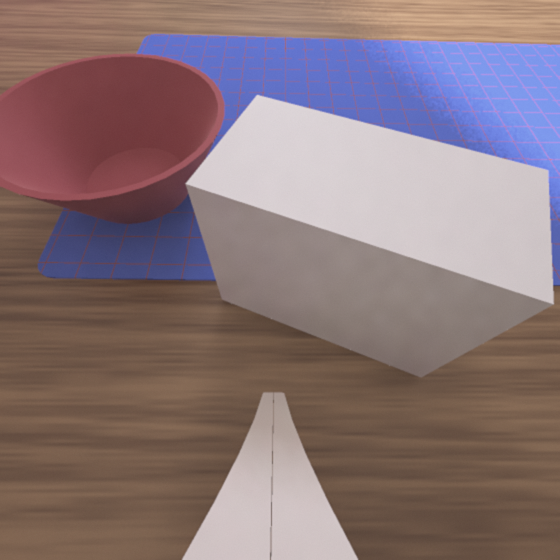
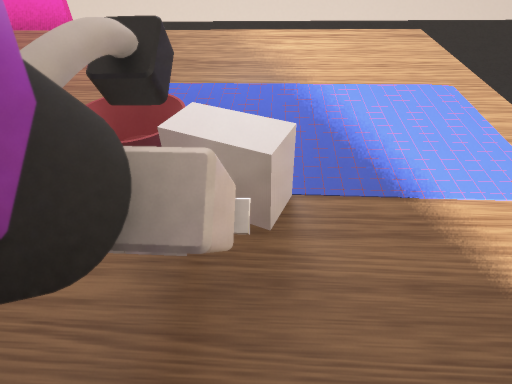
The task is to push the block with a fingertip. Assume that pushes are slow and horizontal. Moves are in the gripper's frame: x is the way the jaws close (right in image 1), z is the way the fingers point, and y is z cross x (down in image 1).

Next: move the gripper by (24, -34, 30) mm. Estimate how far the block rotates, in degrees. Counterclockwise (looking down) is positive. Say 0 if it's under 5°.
0
